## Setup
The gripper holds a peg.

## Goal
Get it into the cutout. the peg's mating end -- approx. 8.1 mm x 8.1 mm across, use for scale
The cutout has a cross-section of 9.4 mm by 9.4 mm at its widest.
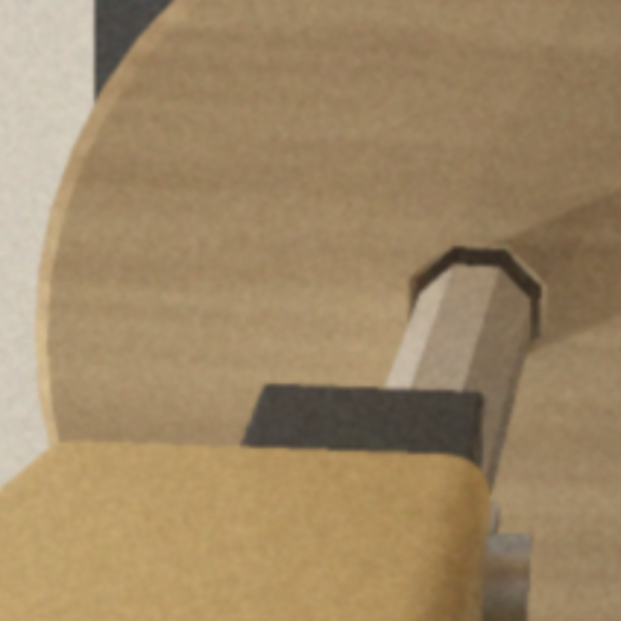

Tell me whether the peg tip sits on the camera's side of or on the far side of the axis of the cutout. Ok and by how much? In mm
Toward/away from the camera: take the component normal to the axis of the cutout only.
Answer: 0 mm
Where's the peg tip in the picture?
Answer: [474, 319]
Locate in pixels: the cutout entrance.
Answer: [476, 309]
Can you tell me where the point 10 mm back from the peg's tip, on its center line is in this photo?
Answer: [459, 366]
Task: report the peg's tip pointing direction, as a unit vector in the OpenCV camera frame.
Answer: [0.04, -0.24, 0.97]
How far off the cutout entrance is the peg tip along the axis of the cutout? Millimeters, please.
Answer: 1 mm
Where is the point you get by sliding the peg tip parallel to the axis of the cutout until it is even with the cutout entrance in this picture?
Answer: [476, 313]
